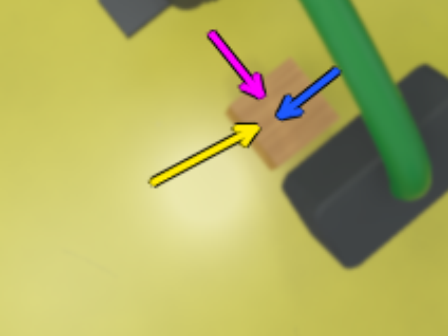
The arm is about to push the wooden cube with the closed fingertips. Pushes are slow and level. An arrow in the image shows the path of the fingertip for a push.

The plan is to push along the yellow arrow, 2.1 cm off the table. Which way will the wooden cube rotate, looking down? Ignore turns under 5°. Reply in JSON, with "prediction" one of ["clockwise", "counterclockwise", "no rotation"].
{"prediction": "no rotation"}
